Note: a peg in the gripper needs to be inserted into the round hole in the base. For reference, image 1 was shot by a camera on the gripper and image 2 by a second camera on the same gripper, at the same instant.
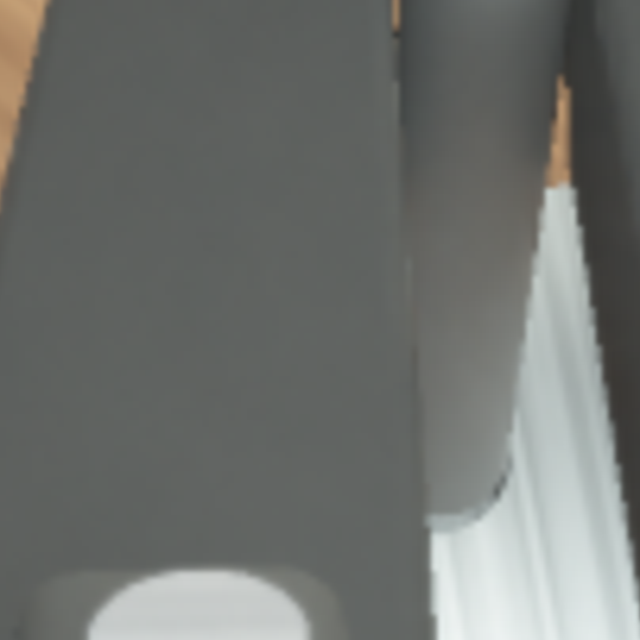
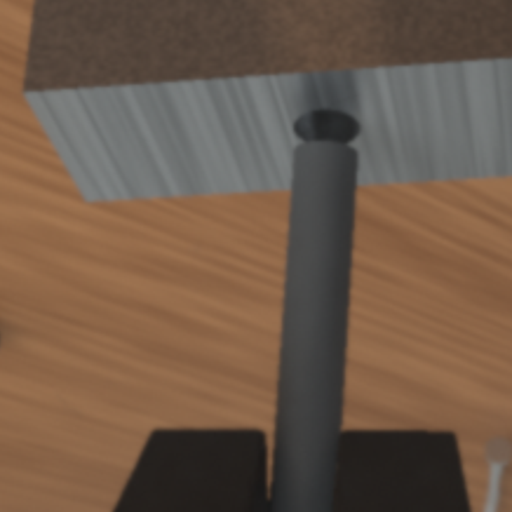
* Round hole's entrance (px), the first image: (435, 455)
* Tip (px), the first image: (436, 445)
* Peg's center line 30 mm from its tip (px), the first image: (474, 87)
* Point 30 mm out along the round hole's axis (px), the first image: (443, 282)
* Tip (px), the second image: (326, 152)
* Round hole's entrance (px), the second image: (326, 128)
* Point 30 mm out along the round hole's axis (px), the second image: (317, 442)
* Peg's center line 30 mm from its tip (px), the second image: (304, 490)
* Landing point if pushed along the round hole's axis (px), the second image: (326, 127)
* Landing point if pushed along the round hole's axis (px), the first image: (436, 457)
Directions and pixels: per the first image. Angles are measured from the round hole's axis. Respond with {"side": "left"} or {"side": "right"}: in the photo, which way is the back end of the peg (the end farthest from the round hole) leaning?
{"side": "right"}
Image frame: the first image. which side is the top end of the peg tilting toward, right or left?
right
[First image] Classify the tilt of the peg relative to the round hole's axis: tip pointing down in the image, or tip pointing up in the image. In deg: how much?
Down, 12°
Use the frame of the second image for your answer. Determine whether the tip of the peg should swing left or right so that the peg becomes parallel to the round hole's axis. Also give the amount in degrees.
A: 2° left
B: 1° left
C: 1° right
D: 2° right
A
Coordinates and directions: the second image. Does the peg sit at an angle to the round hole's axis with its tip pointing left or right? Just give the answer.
Right
